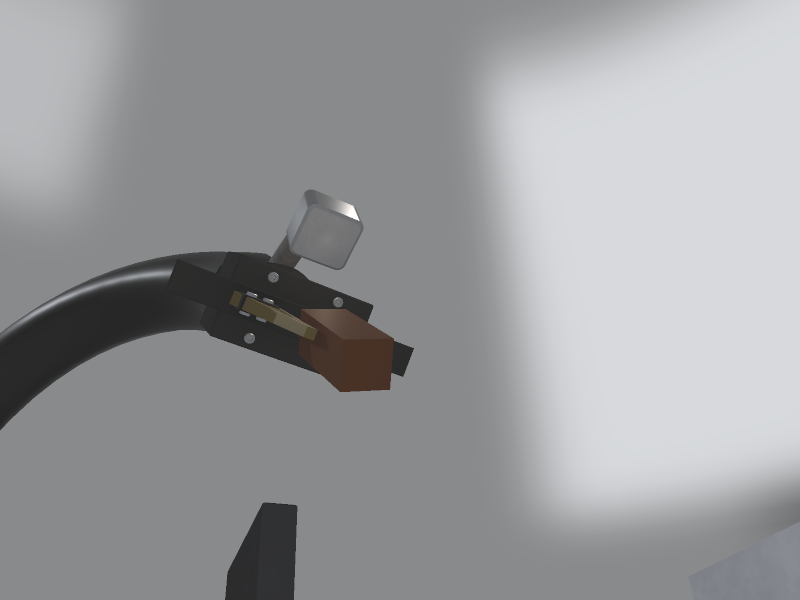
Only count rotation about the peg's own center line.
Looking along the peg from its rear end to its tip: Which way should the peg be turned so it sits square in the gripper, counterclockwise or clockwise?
Counterclockwise

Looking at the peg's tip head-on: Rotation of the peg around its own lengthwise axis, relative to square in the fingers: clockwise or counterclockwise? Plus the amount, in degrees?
20 degrees counterclockwise

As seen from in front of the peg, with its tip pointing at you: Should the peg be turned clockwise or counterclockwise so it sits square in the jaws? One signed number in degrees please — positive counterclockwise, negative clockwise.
-20

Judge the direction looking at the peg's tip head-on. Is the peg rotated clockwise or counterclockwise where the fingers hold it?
Counterclockwise
